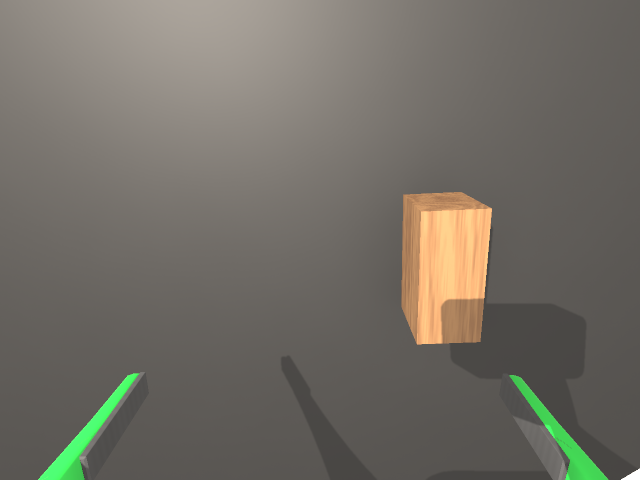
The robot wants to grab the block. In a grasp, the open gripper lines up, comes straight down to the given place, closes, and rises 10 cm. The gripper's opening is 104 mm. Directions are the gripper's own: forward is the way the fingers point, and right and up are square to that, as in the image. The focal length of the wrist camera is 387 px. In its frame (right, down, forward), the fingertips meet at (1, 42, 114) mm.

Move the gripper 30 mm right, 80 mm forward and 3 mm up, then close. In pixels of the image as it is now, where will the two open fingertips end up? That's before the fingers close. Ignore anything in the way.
(278, 271) and (490, 271)

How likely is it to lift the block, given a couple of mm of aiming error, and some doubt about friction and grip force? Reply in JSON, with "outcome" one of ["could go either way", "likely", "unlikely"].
{"outcome": "likely"}

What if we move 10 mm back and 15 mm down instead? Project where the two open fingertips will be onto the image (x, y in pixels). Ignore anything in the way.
(139, 451) and (508, 453)

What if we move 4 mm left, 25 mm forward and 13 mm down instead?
(169, 367) and (453, 368)

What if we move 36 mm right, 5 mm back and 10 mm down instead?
(267, 421) and (627, 424)

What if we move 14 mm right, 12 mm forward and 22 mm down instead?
(211, 414) and (516, 415)

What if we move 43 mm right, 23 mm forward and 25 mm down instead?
(300, 397) and (581, 399)

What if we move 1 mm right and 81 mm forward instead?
(220, 276) and (430, 276)

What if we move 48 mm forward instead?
(197, 307) and (449, 307)

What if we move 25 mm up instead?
(135, 306) and (512, 307)
